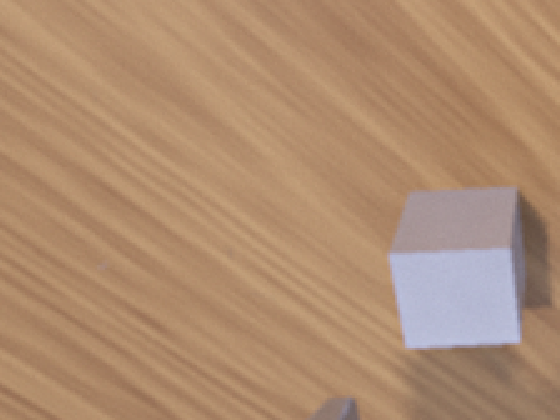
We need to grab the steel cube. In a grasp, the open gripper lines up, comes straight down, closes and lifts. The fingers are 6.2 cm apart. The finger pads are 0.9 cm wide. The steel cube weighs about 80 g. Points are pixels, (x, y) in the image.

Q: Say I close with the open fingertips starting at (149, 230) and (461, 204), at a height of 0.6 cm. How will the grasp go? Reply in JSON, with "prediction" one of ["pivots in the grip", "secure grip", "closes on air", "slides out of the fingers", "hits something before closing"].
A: {"prediction": "hits something before closing"}
